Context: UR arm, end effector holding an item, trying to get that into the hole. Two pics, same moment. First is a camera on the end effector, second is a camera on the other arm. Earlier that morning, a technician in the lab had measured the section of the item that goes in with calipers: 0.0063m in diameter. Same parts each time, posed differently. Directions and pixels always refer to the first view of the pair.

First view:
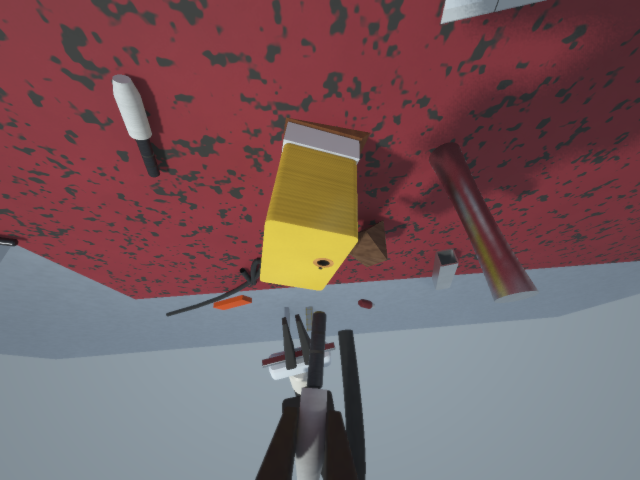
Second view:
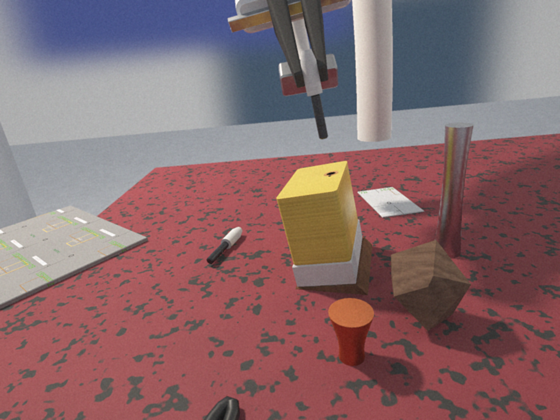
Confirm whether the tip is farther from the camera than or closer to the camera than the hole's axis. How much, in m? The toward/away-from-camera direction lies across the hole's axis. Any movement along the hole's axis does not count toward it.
0.000 m
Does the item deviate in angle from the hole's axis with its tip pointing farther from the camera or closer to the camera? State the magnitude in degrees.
0°

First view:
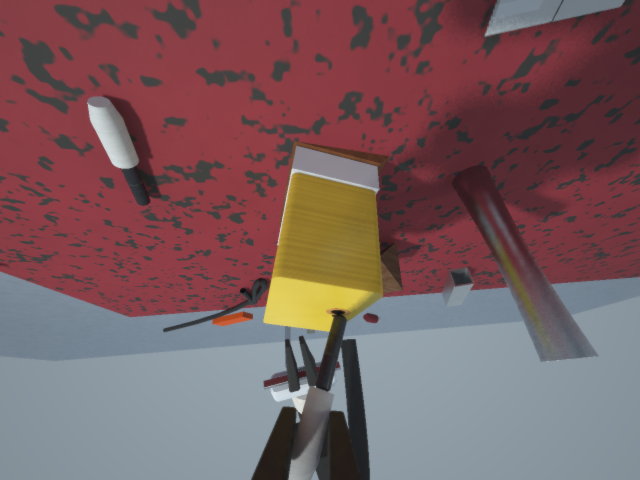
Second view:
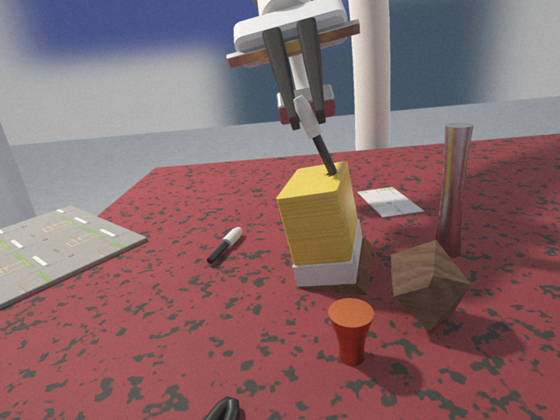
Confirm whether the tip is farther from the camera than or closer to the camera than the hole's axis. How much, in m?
Farther, 0.004 m
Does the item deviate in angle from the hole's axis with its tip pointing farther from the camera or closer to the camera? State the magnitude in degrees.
Farther, 1°
